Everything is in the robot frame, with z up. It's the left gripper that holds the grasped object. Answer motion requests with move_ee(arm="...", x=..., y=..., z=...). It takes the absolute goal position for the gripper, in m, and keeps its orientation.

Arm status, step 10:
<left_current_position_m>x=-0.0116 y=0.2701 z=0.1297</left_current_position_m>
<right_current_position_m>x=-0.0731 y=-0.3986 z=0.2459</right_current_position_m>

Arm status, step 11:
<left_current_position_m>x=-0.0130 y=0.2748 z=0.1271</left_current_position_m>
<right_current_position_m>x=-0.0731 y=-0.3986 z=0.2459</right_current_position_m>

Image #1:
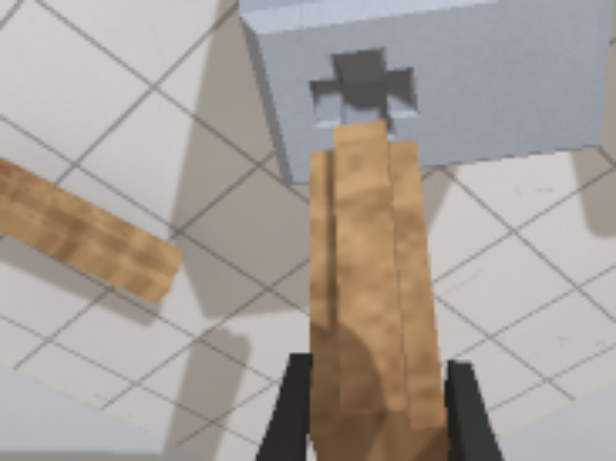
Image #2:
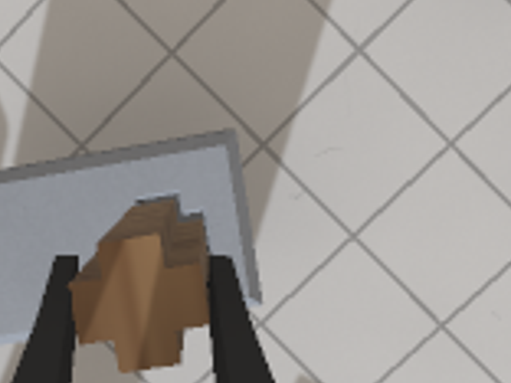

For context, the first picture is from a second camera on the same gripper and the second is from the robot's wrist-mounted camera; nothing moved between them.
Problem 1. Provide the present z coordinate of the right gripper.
0.2459

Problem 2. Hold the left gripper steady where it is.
move_ee(arm="left", x=-0.0130, y=0.2748, z=0.1271)
